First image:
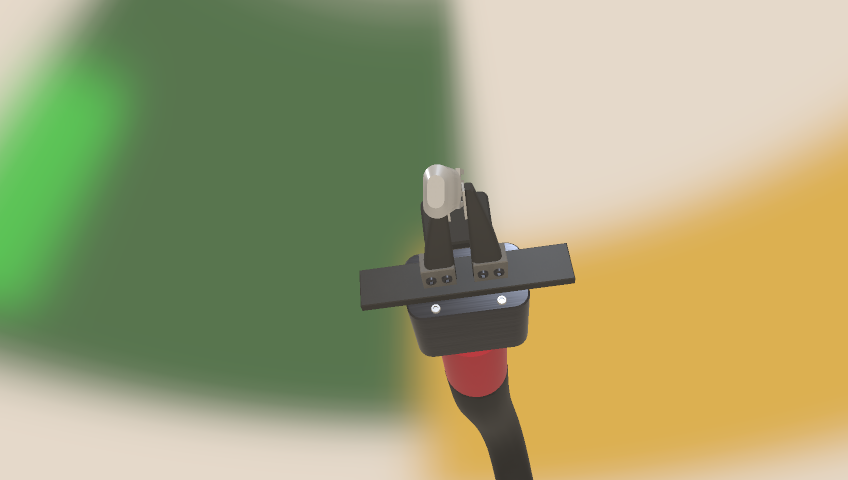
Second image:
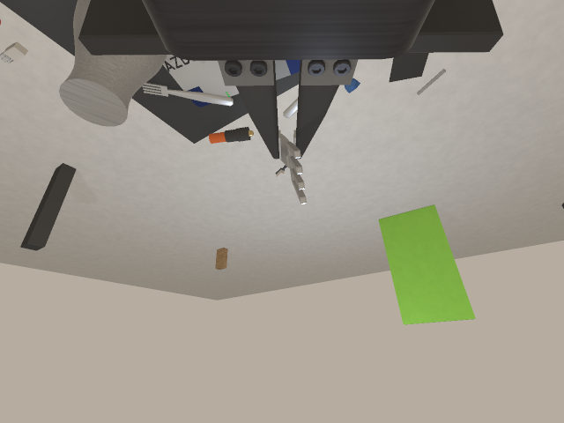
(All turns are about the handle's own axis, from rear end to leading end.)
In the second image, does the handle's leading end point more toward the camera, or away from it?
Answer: away
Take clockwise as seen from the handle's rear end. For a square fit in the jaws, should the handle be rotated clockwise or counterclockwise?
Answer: clockwise
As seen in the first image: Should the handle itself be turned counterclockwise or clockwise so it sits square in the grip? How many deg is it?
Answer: counterclockwise, 8 degrees
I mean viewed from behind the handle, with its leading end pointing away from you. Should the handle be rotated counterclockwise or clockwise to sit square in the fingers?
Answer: clockwise
